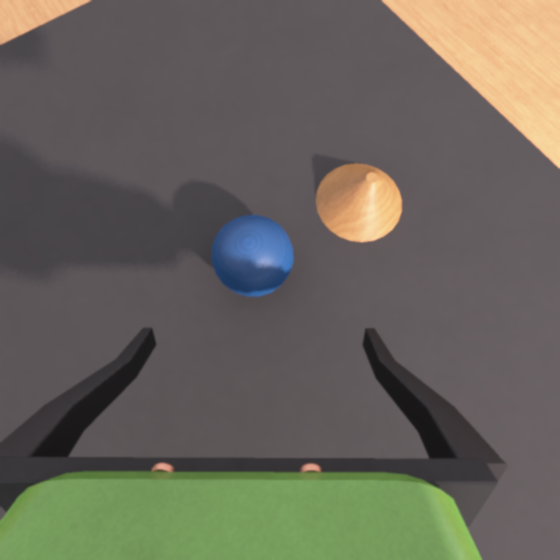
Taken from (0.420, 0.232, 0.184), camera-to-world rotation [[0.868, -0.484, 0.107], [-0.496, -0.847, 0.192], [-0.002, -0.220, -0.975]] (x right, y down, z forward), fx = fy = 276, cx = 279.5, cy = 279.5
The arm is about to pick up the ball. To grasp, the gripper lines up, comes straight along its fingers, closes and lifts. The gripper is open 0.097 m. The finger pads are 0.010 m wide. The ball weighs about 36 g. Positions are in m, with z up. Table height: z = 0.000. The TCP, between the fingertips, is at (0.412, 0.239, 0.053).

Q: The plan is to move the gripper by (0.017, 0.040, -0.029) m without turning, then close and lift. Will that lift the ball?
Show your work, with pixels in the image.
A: Open fingertips: (174, 263) and (336, 264)
Their height above the table: 0.024 m
Way in: clear.
The fingers overlap it by 0.021 m from their tips.
Width at the pads: 0.047 m
Once gripped, the pads press on it about 10° from head-on.
Weight: about 36 g
Center of mass: (253, 256)
The pads can hold that.
Answer: Yes
